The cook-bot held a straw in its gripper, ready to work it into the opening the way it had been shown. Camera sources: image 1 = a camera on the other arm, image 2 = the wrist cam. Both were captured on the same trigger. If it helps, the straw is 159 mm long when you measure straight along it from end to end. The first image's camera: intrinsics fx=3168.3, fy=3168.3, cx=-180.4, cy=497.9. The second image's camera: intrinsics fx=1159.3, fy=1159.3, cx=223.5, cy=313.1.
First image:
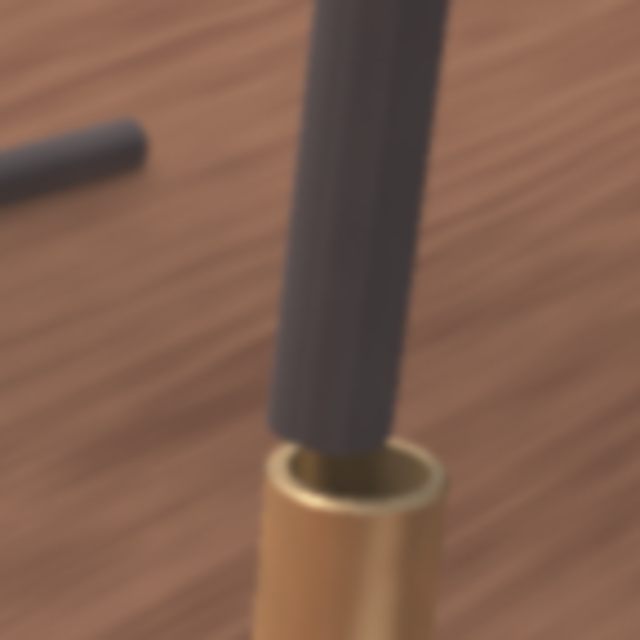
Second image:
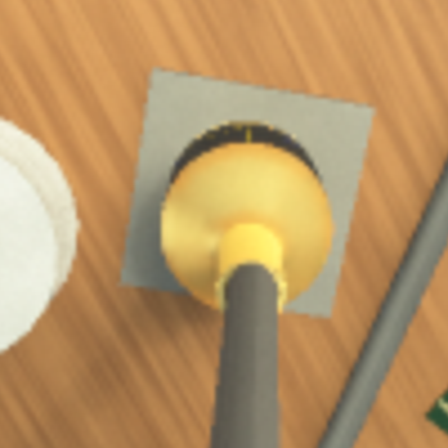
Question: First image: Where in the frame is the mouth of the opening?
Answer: (358, 468)
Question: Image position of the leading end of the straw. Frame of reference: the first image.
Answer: (329, 426)
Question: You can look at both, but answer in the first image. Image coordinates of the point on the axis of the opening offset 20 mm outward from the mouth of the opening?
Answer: (379, 237)
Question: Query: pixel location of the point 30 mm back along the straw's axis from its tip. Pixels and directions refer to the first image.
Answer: (373, 71)
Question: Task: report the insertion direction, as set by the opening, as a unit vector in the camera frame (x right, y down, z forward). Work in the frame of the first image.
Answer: [-0.01, 0.90, 0.44]
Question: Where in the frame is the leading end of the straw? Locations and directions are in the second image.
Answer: (252, 286)
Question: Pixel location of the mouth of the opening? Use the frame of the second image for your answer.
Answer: (251, 293)
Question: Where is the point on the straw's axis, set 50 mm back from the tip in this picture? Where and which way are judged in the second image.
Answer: (247, 381)
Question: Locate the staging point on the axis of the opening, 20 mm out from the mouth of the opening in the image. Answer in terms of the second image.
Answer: (253, 325)
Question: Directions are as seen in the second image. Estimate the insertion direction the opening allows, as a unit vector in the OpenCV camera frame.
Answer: [0.00, -0.32, 0.95]
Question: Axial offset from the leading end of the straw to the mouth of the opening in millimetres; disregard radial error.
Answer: 4.2 mm
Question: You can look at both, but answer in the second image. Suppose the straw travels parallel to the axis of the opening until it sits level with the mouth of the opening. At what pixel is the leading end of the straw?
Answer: (251, 280)
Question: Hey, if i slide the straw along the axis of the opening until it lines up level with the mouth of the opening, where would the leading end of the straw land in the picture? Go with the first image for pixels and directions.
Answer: (325, 473)
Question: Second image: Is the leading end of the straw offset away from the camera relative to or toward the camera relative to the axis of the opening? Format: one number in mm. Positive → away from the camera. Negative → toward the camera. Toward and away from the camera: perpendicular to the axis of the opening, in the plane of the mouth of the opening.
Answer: -2.9
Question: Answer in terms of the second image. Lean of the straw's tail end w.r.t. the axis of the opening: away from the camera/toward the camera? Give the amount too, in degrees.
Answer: away, 1°
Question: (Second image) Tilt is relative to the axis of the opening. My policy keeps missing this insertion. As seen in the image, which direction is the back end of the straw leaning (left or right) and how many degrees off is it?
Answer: Left, 2 degrees
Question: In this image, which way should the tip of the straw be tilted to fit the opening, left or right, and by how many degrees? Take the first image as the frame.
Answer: Right, 2 degrees
